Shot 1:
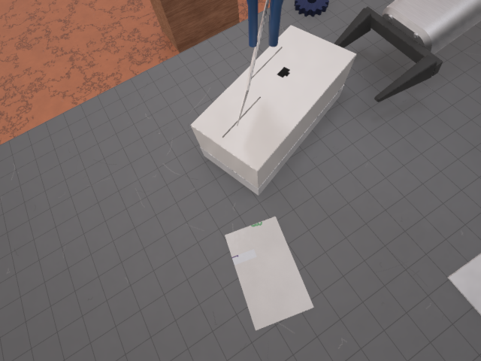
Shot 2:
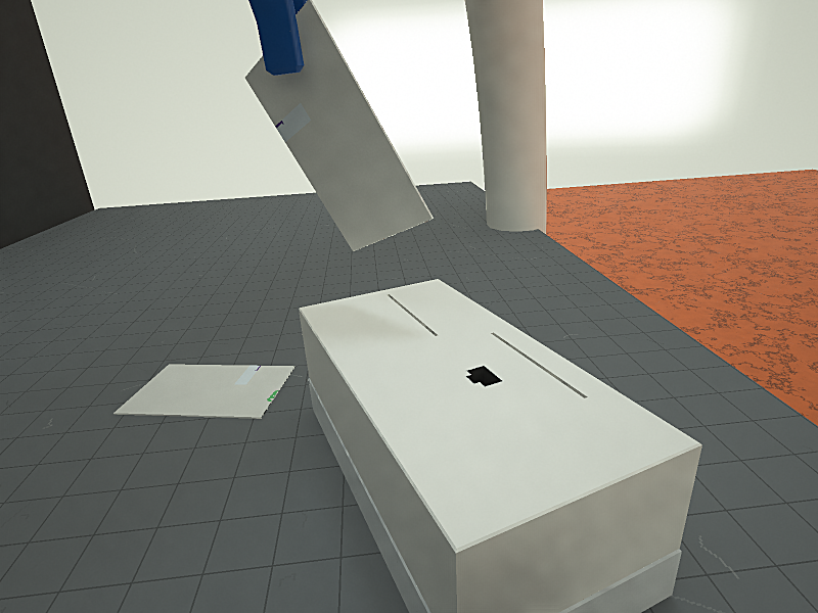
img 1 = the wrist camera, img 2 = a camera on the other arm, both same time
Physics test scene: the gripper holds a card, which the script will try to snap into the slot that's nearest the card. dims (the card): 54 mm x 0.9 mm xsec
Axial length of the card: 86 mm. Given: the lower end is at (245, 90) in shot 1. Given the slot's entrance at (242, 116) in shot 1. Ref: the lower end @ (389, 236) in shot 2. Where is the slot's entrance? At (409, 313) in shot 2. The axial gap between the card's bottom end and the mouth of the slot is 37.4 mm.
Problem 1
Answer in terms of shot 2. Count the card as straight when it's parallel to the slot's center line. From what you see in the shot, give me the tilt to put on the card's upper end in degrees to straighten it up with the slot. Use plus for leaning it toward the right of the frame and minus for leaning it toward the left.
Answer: 27°
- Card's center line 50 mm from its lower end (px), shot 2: (325, 128)
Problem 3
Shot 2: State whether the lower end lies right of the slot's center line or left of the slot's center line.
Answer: Left
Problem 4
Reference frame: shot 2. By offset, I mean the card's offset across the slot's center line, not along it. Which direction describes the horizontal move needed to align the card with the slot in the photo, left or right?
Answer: Right
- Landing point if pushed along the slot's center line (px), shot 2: (395, 316)
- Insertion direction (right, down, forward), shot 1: [0.08, 0.38, 0.92]
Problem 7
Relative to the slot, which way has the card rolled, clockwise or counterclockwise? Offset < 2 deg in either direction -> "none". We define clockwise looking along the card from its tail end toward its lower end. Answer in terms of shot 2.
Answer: Counterclockwise
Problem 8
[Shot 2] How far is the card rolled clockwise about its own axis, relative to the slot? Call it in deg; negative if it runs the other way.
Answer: -26
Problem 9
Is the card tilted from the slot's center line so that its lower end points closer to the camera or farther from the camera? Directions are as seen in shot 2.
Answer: Closer
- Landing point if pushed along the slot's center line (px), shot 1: (248, 120)
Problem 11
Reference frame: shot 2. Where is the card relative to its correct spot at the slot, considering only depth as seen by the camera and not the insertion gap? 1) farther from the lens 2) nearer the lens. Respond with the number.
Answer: 2
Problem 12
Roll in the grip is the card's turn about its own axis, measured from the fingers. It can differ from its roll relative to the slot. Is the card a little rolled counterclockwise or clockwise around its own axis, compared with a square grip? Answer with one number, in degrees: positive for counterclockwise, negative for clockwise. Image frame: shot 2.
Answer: -12
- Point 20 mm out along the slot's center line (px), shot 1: (240, 101)
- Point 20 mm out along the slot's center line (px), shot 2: (407, 272)
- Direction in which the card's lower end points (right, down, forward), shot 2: [0.50, 0.82, 0.27]
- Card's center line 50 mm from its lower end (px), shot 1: (252, 61)
